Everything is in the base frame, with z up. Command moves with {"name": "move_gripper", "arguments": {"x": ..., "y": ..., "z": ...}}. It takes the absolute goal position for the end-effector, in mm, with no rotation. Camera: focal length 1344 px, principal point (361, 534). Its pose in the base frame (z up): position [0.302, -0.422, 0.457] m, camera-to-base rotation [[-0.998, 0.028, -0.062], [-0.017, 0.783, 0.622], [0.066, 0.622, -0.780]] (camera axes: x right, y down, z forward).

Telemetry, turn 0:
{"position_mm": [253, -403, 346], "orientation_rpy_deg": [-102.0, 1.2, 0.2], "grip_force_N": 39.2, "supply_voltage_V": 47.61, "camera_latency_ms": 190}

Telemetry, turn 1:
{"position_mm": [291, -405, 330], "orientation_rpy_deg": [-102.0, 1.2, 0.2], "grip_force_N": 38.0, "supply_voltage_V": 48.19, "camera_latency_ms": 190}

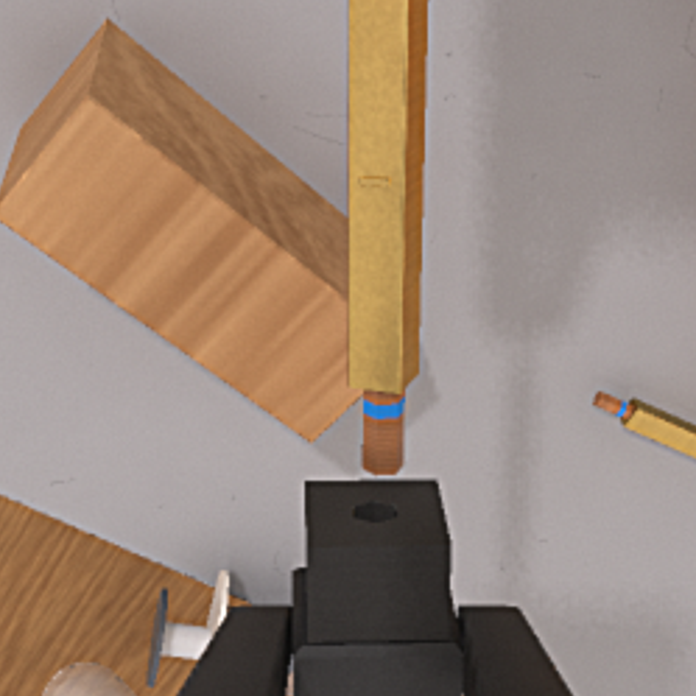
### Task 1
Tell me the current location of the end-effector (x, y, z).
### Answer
[291, -405, 330]

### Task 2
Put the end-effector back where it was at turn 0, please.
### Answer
{"name": "move_gripper", "arguments": {"x": 253, "y": -403, "z": 346}}

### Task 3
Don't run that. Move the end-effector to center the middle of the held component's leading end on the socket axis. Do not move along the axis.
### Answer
{"name": "move_gripper", "arguments": {"x": 292, "y": -406, "z": 336}}

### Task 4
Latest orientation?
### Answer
[-102.0, 1.2, 0.2]
